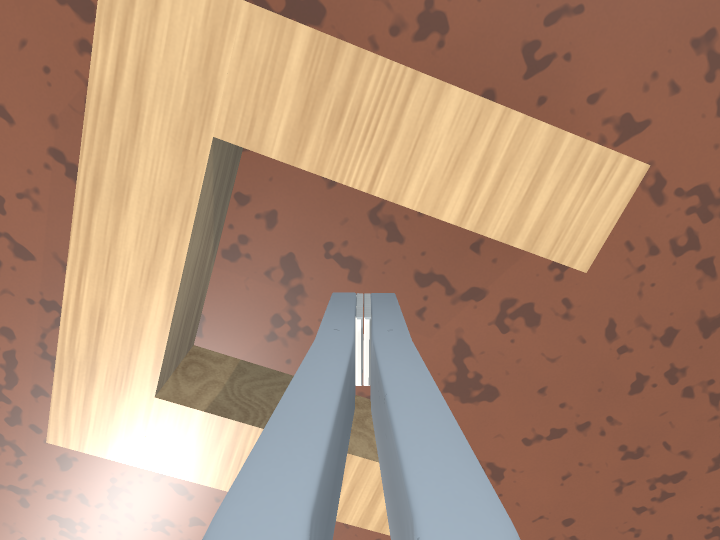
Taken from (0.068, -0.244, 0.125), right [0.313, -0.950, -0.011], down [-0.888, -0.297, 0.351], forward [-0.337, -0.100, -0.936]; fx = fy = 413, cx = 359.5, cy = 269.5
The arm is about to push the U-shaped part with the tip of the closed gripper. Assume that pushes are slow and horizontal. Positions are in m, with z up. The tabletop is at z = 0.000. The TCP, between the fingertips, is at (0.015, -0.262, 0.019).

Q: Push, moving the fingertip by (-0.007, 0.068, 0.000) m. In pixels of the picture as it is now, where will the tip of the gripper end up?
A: (122, 276)

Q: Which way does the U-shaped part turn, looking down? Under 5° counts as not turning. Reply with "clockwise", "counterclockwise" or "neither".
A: neither

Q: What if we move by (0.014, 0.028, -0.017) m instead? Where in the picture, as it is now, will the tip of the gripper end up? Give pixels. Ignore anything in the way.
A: (290, 233)

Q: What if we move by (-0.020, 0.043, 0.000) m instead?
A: (203, 339)
